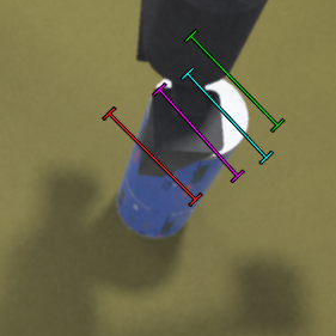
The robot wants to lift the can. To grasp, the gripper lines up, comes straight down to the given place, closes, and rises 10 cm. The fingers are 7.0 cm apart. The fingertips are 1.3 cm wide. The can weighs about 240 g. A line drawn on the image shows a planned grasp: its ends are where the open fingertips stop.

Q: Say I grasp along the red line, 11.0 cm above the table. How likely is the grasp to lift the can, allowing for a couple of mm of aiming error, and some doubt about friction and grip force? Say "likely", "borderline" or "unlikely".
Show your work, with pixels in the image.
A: Open fingertips: (109, 113) and (195, 199)
Way in: clear.
The fingers overlap it by 2.4 cm from their tips.
They meet a corner or a slope.
That's too steep for friction to hold.
Answer: unlikely
